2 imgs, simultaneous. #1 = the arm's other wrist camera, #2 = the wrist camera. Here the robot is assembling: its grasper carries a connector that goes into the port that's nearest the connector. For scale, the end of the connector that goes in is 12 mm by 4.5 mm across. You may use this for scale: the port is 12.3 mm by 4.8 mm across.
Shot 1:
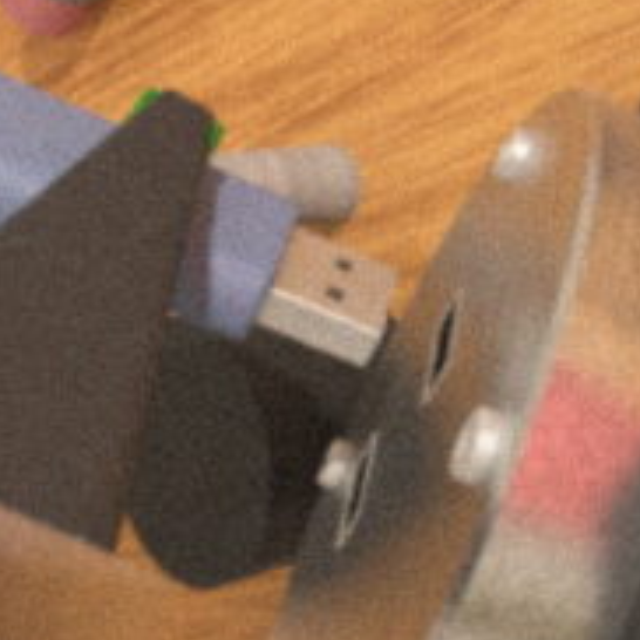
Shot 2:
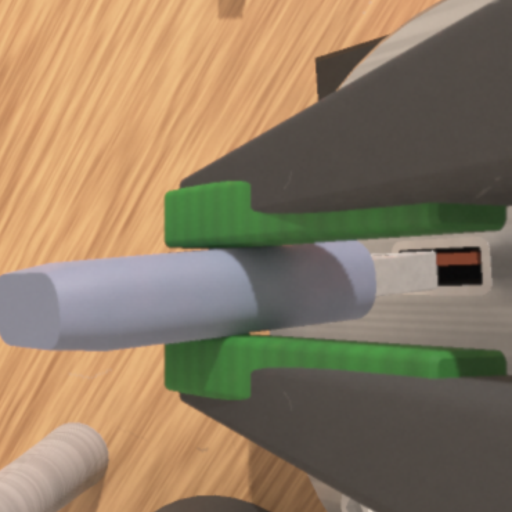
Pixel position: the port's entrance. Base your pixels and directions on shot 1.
(443, 343)

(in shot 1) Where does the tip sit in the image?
(382, 317)

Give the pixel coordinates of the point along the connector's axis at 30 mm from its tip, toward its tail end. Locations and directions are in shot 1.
(99, 197)

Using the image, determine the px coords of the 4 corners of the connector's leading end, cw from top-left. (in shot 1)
(398, 269), (382, 336), (364, 368), (381, 300)

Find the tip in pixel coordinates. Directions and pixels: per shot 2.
(397, 271)

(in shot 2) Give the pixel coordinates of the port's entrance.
(439, 267)

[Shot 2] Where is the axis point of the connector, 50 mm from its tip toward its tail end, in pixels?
(30, 309)

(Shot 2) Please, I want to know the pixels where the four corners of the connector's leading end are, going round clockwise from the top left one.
(358, 254), (436, 251), (439, 289), (360, 289)

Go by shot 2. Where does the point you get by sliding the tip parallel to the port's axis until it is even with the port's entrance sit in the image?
(438, 267)

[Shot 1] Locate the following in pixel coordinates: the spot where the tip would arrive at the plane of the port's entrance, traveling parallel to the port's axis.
(443, 343)

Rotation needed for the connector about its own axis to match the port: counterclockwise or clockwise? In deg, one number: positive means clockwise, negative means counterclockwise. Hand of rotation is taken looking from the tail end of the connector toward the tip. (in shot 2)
0
